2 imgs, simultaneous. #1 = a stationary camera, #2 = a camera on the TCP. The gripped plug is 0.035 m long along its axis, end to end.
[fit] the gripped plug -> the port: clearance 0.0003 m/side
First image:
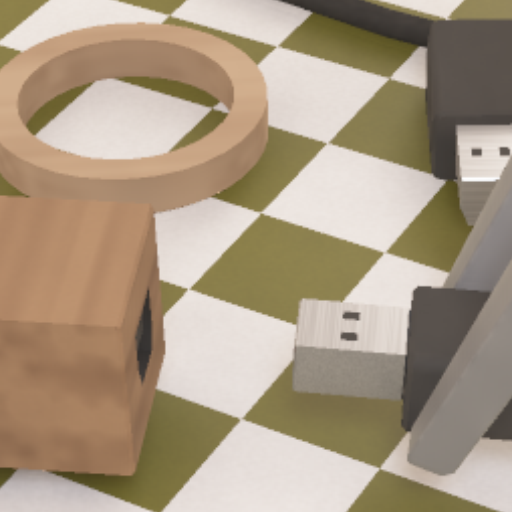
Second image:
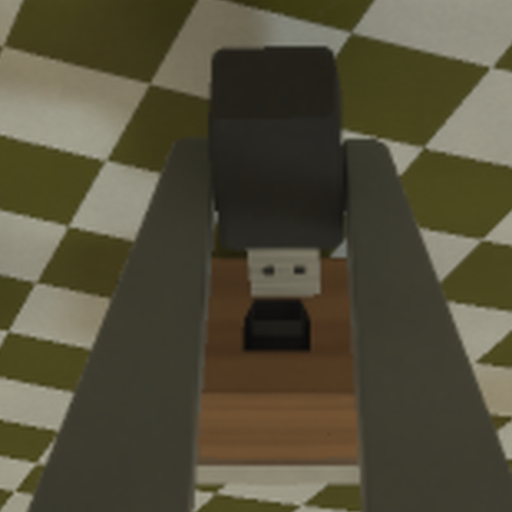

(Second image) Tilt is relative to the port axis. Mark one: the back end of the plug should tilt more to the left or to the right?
right
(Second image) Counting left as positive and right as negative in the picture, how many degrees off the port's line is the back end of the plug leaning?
2°
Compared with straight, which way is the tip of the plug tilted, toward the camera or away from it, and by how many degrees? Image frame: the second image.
Toward the camera, 4°
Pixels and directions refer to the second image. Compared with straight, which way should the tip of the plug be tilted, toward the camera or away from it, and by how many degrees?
Away from the camera, 4°
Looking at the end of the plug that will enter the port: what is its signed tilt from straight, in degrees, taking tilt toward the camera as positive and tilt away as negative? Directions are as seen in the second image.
4°
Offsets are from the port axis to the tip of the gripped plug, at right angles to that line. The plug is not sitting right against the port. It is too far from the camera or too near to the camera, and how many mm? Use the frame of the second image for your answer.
Too near to the camera, by 1.2 mm.
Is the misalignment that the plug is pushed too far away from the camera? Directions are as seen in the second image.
No
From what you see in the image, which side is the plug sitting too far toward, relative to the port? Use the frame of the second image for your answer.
The right
